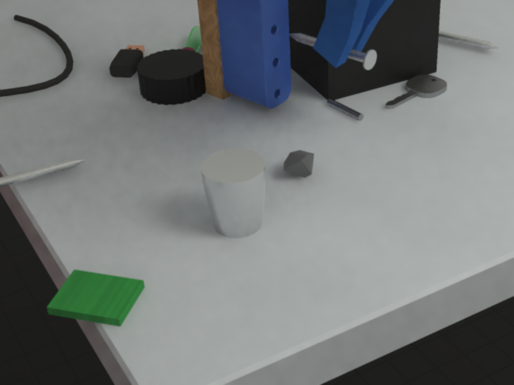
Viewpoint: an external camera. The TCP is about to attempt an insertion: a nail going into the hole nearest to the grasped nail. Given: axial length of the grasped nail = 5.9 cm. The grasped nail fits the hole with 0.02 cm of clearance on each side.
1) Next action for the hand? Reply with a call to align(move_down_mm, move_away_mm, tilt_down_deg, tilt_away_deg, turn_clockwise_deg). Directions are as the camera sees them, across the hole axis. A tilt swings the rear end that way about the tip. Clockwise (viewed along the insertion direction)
align(-0.1, -0.1, 0, 0, 0)
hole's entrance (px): (274, 29)
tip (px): (289, 34)
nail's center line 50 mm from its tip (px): (357, 55)
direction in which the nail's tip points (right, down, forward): [-0.74, -0.34, 0.58]
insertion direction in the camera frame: [-0.74, -0.34, 0.58]

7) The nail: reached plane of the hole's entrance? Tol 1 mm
no
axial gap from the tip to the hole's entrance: 11.2 mm
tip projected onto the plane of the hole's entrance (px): (274, 29)
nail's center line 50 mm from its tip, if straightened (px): (357, 55)
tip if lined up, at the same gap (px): (289, 34)
